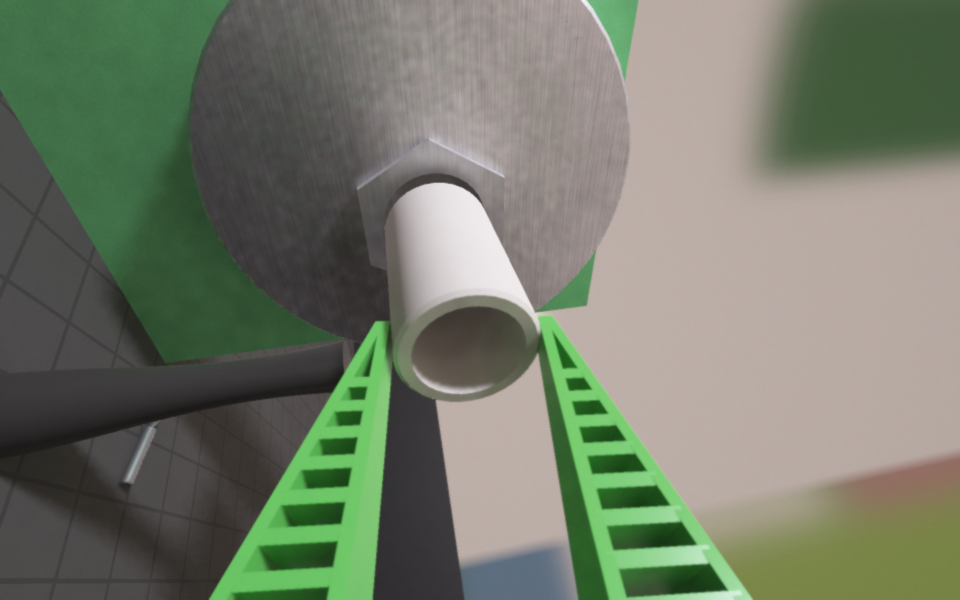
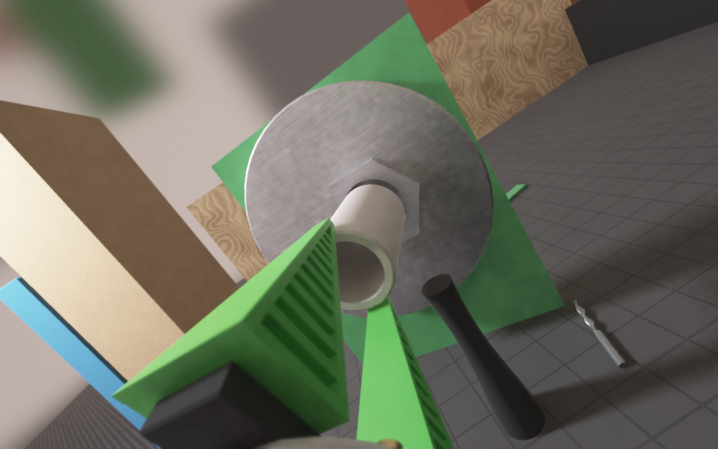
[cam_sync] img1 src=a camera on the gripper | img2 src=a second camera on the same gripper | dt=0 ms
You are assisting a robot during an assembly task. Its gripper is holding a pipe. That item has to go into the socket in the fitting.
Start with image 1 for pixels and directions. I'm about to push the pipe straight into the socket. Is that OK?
Yes. It's lined up and straight, so guide it straight in.
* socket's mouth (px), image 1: x=435, y=222
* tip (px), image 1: x=437, y=232
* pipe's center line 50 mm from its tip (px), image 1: x=458, y=311
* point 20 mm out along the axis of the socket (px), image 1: x=442, y=247
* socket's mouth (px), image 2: x=374, y=210
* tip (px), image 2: x=372, y=215
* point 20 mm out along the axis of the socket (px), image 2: x=369, y=222
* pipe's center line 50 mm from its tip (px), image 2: x=357, y=253
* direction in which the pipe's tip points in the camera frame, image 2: [0.18, -0.39, 0.90]
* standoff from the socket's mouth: 9 mm
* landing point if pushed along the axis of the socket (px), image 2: x=374, y=210
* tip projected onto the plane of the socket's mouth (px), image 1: x=434, y=222
